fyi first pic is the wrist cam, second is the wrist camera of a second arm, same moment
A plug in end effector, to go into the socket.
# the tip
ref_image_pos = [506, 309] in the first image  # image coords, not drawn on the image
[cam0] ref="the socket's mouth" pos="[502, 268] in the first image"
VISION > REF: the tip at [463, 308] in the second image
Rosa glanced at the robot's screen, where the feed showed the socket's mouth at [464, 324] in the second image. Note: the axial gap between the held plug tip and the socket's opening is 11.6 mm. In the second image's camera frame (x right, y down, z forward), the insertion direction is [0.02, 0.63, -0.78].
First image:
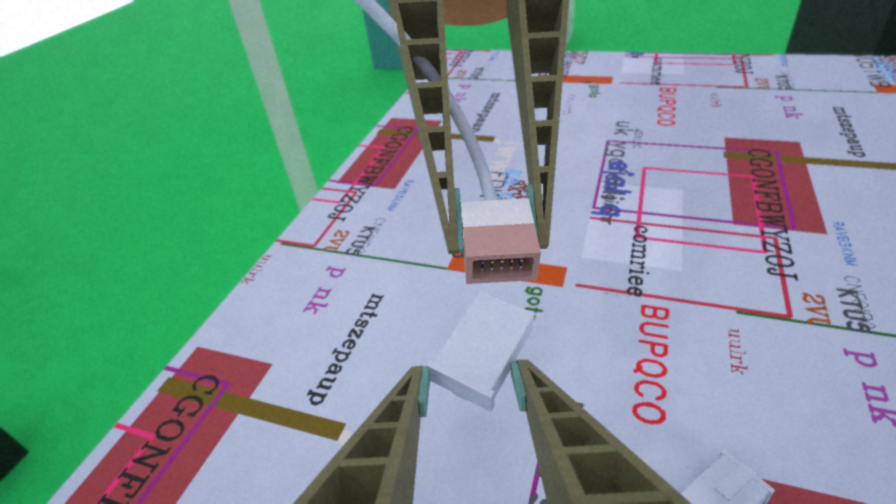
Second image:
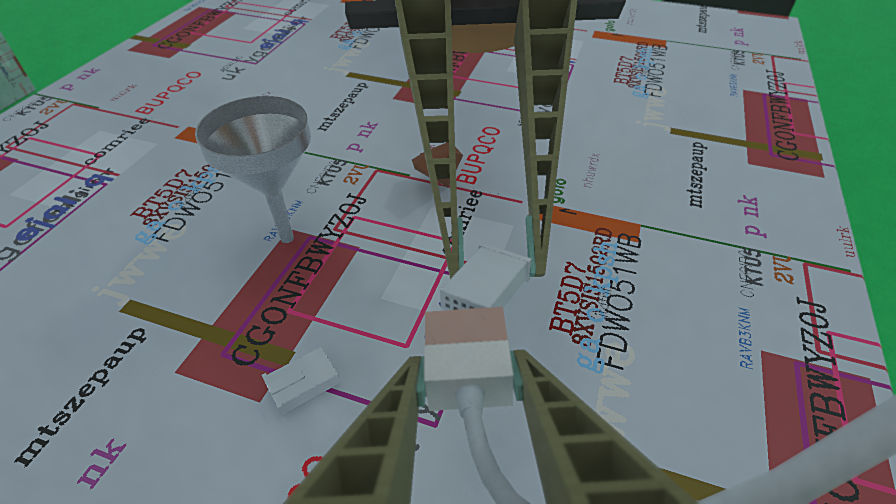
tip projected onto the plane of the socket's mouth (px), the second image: [465, 336]
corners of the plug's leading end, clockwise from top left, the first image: [479, 289], [535, 313], [533, 328], [480, 305]
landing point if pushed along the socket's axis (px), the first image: [501, 279]

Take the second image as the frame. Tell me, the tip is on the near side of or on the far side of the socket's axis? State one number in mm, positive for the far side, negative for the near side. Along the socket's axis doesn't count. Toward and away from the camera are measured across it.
5

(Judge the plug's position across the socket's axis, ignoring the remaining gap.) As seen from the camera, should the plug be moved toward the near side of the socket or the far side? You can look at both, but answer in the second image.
near

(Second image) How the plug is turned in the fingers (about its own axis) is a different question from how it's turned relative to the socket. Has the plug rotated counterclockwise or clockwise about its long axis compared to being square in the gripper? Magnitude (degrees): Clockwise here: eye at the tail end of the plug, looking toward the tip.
0°

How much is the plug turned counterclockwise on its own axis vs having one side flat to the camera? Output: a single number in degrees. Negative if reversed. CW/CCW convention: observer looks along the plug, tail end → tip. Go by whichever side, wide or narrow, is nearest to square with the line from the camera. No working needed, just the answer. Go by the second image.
-29
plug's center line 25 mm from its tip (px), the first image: [465, 376]

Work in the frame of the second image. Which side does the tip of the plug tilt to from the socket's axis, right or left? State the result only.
left

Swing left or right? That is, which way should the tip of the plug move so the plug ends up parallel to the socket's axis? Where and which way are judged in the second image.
right

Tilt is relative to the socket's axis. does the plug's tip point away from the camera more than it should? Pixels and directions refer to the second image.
no

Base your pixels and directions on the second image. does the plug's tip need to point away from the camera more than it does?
yes
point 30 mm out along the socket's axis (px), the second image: [460, 259]
